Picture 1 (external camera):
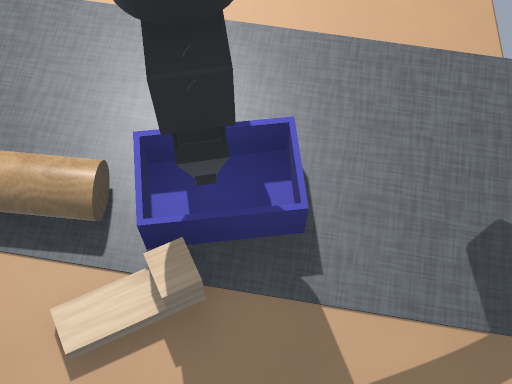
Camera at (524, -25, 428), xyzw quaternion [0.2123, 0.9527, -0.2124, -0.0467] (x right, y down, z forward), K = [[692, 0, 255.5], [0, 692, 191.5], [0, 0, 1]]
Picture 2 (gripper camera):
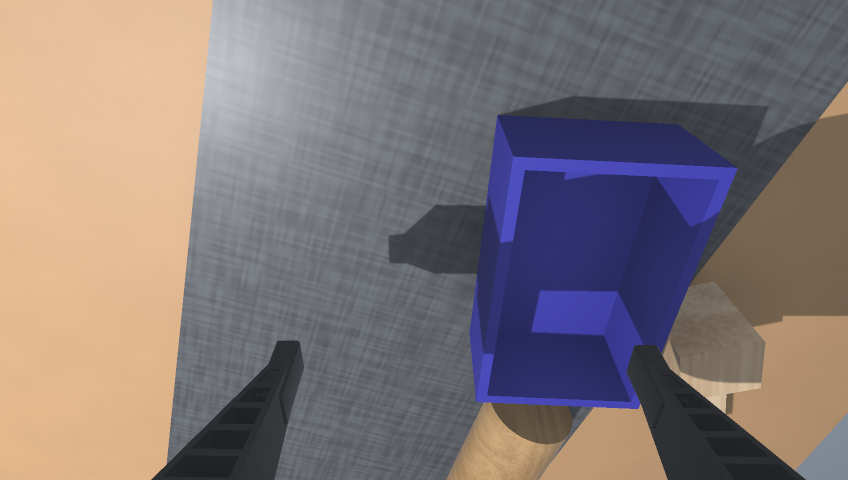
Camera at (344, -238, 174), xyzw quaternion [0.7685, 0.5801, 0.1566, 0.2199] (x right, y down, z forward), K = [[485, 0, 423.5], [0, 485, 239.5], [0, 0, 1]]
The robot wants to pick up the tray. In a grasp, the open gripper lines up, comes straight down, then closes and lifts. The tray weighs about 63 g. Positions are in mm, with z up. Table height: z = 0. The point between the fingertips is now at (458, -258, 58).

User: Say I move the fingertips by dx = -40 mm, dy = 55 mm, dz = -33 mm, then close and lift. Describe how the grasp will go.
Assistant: It's held firmly, and lifts cleanly.
